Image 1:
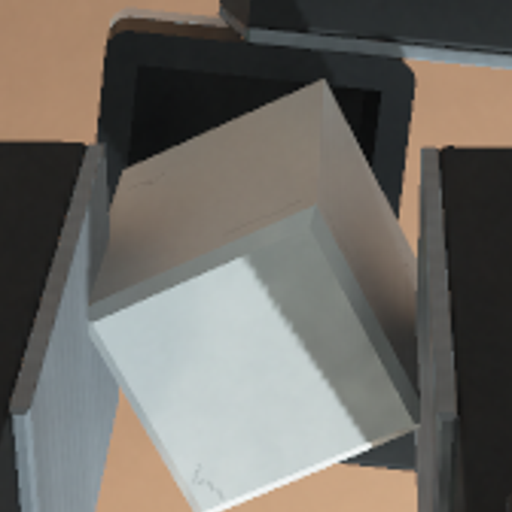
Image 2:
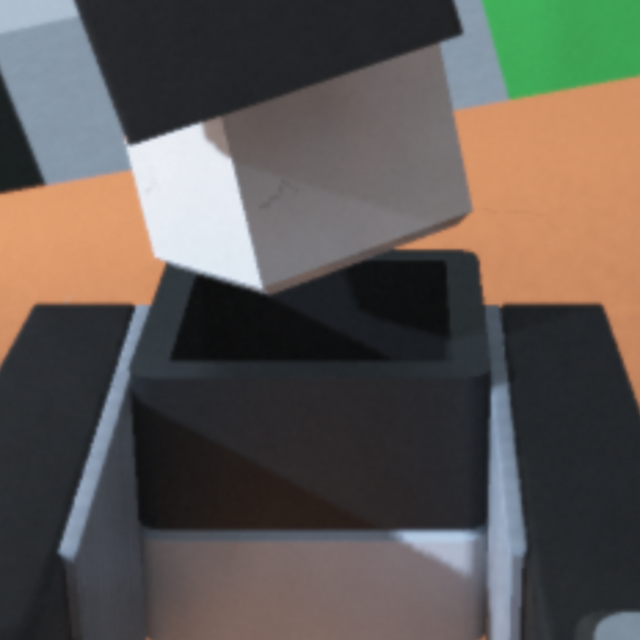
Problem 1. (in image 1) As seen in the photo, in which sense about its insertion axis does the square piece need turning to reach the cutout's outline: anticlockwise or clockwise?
clockwise

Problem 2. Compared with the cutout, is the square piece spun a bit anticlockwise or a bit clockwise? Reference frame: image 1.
anticlockwise

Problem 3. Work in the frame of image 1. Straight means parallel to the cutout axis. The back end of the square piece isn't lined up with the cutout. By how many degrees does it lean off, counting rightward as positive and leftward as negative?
-6°

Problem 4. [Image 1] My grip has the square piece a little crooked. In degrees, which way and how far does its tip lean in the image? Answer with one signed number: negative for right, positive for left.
-6°

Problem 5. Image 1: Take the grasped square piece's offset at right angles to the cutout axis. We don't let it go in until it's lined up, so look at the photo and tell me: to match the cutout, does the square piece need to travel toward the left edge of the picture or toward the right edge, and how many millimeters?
Toward the left edge, 2 mm

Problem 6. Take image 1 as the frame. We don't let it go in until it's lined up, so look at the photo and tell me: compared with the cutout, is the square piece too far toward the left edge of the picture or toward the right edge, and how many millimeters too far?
Toward the right edge, 2 mm

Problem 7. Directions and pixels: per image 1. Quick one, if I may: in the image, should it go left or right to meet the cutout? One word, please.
left

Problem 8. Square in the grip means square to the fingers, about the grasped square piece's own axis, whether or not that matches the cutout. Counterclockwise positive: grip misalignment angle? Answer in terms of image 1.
+26°

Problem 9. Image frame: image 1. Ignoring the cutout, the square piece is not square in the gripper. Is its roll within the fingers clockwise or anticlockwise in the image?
Anticlockwise

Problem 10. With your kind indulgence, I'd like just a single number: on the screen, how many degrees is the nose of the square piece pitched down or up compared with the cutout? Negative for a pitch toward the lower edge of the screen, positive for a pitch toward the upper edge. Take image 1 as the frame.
+11°

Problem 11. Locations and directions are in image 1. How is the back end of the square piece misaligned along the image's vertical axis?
Tilted down

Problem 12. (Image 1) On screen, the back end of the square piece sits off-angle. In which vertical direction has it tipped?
Down
